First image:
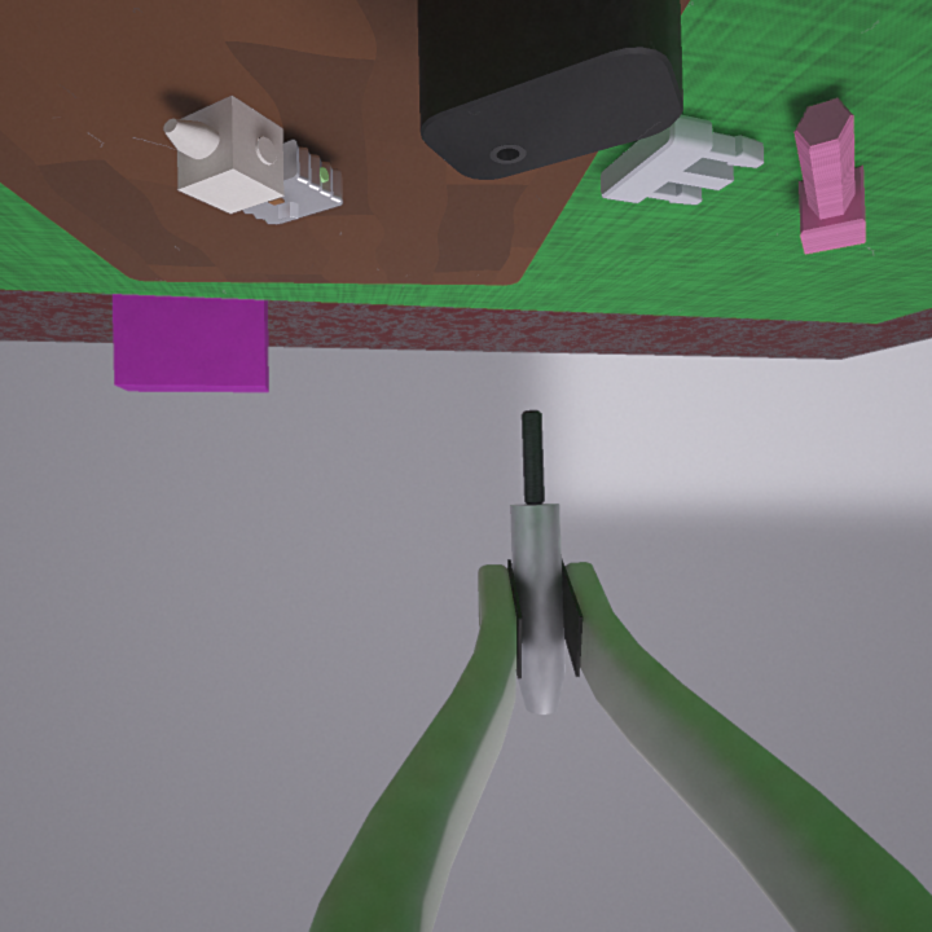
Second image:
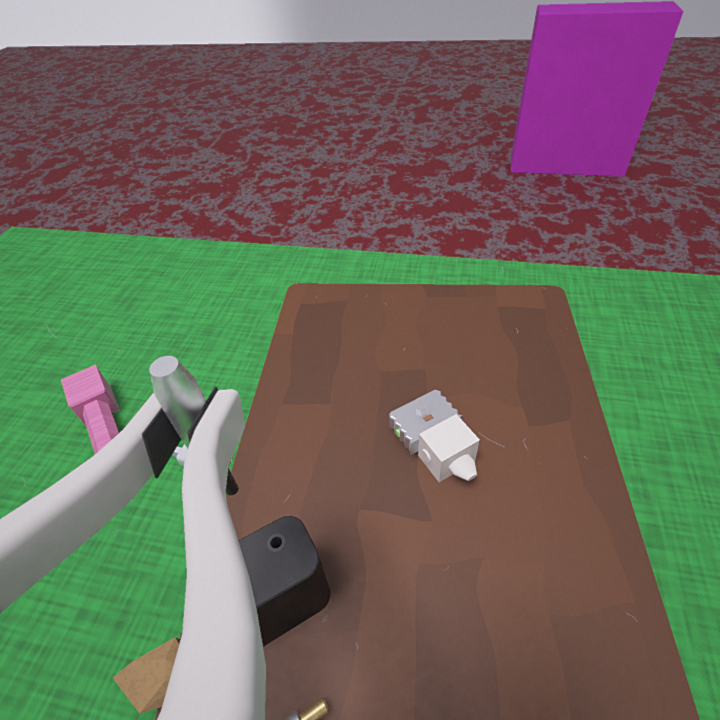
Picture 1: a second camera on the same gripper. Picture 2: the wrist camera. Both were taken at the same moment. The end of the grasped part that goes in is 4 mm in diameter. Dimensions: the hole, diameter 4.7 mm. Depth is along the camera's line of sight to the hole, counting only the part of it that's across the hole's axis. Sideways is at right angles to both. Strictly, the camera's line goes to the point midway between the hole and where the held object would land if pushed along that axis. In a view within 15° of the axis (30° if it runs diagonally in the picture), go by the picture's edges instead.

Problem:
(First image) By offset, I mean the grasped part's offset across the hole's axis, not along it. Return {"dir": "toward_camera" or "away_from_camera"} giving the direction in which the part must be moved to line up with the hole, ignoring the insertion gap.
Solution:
{"dir": "away_from_camera"}

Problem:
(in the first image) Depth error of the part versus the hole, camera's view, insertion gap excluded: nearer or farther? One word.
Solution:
nearer

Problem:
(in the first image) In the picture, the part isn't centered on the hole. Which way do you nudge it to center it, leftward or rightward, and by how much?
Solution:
Leftward, 3.3 mm

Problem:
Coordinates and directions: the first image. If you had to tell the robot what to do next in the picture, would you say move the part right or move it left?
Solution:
I'd say move it left.

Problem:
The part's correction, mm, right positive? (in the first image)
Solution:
-3.3 mm
